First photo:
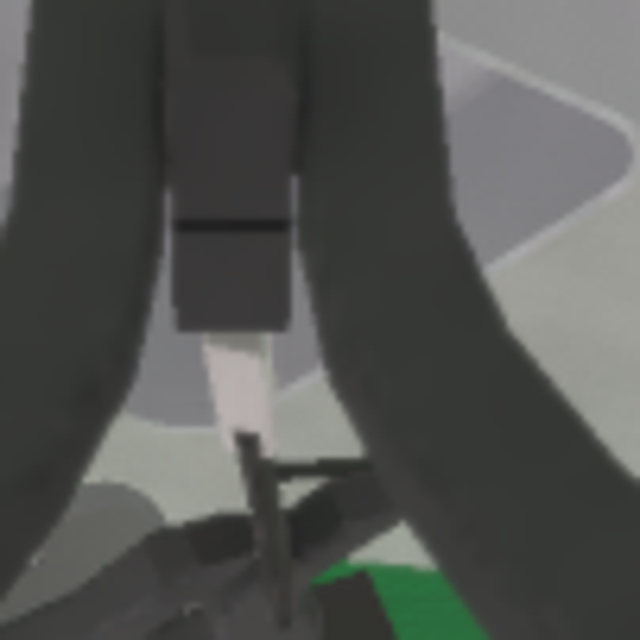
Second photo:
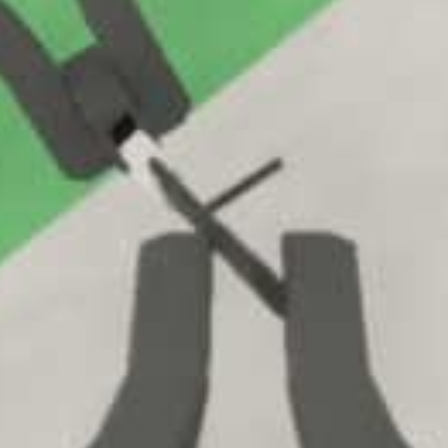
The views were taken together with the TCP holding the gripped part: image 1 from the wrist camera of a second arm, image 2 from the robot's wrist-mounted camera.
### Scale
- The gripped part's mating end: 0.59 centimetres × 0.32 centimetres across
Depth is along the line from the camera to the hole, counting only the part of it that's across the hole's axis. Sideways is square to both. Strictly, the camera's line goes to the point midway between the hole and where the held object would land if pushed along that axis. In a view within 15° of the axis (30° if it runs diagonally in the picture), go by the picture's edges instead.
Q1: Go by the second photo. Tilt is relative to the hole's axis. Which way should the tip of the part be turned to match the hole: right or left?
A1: Right
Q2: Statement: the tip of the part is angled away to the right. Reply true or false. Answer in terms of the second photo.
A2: false
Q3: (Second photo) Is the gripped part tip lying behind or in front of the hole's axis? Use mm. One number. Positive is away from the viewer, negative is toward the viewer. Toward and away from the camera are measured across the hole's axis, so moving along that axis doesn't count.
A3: 0
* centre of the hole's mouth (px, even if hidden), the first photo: (231, 267)
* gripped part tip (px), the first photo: (231, 315)
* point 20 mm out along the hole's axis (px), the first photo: (231, 428)
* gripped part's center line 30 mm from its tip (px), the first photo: (271, 534)
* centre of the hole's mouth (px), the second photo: (127, 137)
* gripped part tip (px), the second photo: (138, 155)
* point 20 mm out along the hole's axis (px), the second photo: (169, 204)
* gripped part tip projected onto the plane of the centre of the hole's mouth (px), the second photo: (128, 138)
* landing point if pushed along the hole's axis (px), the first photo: (231, 265)
